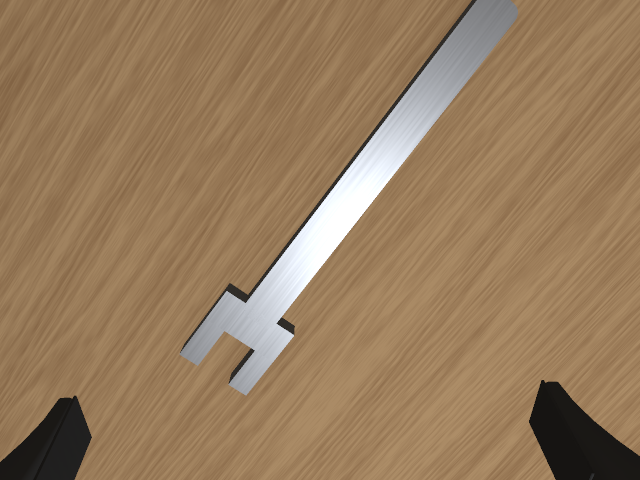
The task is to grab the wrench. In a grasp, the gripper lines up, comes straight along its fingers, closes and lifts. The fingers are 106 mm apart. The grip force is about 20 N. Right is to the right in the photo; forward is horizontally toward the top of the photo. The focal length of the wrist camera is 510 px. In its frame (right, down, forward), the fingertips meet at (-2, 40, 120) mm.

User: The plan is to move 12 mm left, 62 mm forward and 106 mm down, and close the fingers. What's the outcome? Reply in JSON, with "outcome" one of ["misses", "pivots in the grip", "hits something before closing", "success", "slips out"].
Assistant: {"outcome": "misses"}

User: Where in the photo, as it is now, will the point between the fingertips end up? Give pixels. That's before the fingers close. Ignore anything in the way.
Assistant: (277, 117)

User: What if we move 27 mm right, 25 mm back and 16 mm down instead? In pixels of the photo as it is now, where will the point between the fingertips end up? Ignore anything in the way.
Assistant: (407, 452)

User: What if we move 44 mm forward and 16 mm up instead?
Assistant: (312, 252)

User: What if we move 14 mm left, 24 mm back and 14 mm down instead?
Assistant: (258, 456)

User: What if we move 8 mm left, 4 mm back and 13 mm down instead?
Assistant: (282, 395)
